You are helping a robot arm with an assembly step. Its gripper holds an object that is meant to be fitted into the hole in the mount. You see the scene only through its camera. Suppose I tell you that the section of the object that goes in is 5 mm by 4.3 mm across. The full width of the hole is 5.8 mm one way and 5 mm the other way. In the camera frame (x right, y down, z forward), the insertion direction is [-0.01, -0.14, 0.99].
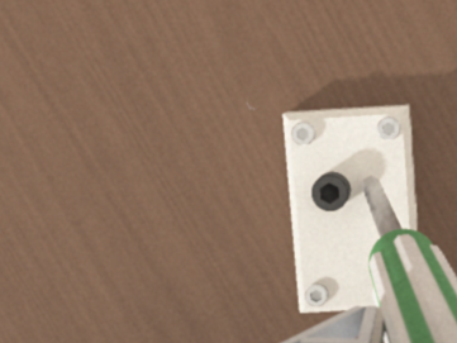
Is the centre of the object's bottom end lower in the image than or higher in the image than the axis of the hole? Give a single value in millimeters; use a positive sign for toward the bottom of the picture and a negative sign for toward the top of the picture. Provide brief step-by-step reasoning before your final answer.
Tip at [370, 184], hole at [329, 193]
Gap along the axis ≈ 0.5 mm
Pushed straight in, it lands at [371, 183]
Its miss has a component of 9.4 px toward the top of the picture
Scale that way ≈ 3.76 px/mm
Offset = 9.4 / 3.76 = 2.5 mm
Answer: -2.5
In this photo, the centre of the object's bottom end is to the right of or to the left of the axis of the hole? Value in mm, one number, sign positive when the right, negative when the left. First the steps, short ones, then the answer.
Tip at [370, 184], hole at [329, 193]
Gap along the axis ≈ 0.5 mm
Pushed straight in, it lands at [371, 183]
Its miss has a component of 41.5 px to the right
Scale that way ≈ 3.8 px/mm
Offset = 41.5 / 3.8 = 10.9 mm
Answer: 10.9
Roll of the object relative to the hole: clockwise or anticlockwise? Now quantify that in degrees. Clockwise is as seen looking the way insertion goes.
Clockwise, 5 deg
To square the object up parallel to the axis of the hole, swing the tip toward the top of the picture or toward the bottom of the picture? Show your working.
Tip at [370, 184]
50 mm back along its center line: [389, 230]
If it were straight, that would be at [349, 220]
The difference has a component of 10.7 px toward the bottom of the picture
At about 4.76 px/mm, that's 10.7 / 4.76 = 2.2 mm
Its rear end leans asin(2.2 / 50) = 3° that way, so its tip points toward the top of the picture
Answer: Down
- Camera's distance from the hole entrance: 23.4 cm
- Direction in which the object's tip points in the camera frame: [-0.17, -0.18, 0.97]
